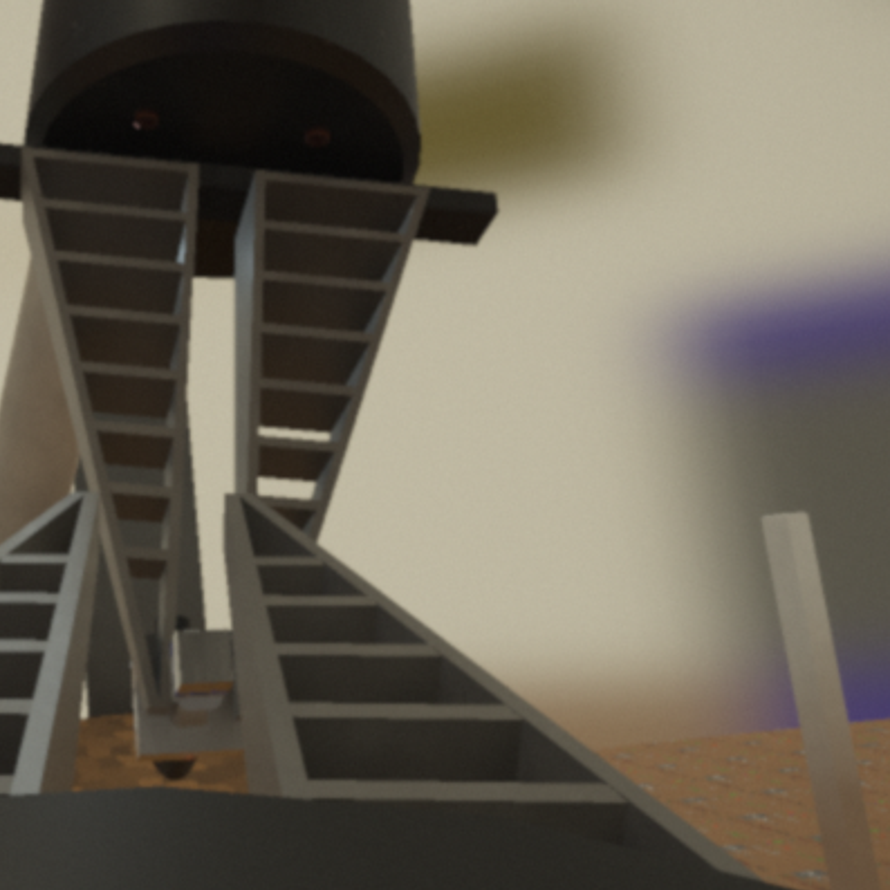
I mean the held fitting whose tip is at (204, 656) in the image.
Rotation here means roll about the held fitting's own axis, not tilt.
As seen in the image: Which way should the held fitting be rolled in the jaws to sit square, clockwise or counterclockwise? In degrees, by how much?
Clockwise, 7 deg
